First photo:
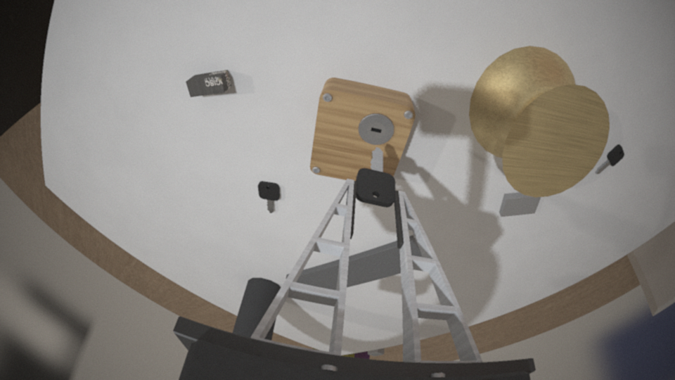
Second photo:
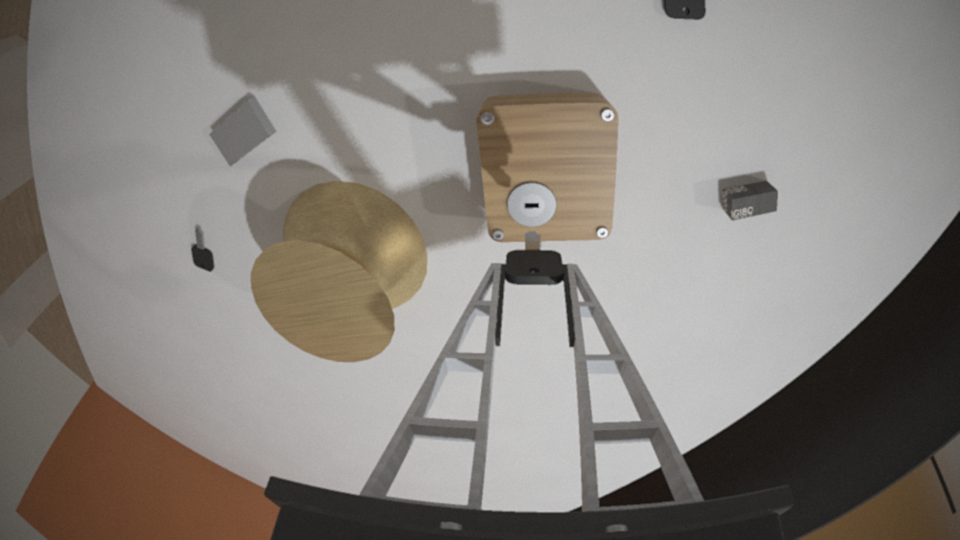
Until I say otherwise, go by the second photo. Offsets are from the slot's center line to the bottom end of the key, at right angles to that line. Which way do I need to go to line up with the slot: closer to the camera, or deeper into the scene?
Closer to the camera.
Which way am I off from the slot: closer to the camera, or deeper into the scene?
Deeper into the scene.
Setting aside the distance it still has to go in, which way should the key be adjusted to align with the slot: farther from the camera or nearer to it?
Nearer
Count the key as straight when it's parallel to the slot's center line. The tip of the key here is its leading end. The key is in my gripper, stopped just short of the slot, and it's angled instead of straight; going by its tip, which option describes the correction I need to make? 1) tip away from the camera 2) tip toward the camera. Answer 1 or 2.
2
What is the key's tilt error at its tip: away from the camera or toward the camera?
The tip is off by 7.3° away from the camera.
